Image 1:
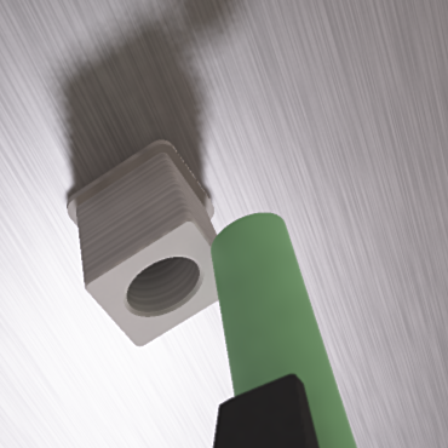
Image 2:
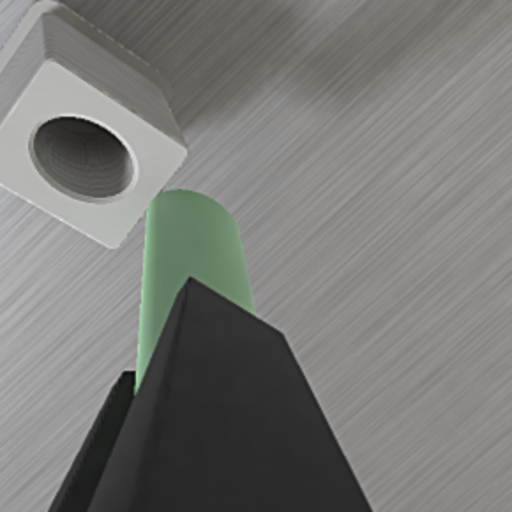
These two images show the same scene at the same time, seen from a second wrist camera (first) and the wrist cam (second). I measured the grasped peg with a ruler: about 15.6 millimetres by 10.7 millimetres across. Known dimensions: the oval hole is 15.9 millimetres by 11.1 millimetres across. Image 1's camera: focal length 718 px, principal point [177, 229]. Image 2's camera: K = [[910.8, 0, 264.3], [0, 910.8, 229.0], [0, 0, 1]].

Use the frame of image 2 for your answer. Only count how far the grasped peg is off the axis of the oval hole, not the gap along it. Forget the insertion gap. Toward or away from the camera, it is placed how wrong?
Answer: Too far away from the camera
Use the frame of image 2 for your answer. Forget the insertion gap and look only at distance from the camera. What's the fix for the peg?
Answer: Move it toward the camera.
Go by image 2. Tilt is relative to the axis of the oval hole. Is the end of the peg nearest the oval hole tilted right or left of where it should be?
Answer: right
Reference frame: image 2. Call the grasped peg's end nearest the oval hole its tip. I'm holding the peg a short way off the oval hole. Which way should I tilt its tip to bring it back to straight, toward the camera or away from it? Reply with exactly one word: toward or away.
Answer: toward
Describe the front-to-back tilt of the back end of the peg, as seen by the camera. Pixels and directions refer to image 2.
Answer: Leaning toward the camera
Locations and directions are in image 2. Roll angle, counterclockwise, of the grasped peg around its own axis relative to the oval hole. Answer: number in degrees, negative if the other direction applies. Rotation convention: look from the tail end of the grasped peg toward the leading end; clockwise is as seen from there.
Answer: 4
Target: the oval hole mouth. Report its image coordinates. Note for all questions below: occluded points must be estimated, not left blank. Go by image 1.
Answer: [163, 286]
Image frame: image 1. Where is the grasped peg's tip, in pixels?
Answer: [248, 239]
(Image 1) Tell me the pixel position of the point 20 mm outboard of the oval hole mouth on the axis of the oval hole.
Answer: [181, 350]
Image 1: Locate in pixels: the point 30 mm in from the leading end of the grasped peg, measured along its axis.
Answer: [275, 353]
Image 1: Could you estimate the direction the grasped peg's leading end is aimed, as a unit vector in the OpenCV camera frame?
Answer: [-0.06, -0.58, 0.81]
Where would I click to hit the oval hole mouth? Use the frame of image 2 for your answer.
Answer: [84, 159]
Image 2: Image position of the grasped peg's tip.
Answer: [194, 227]
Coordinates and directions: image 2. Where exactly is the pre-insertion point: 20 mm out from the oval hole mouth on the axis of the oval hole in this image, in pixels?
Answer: [94, 213]
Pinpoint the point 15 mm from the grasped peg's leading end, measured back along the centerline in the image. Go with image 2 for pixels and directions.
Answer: [196, 266]
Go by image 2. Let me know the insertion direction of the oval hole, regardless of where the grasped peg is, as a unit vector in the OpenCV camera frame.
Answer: [-0.23, -0.41, 0.88]
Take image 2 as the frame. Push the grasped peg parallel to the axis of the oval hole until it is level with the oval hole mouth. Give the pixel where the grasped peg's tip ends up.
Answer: [191, 220]
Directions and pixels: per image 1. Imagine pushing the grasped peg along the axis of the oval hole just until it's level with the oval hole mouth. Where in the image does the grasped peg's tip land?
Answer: [244, 233]
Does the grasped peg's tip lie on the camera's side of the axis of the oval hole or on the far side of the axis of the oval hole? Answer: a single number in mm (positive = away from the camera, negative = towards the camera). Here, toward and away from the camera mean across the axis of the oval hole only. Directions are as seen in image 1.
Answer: -4.9
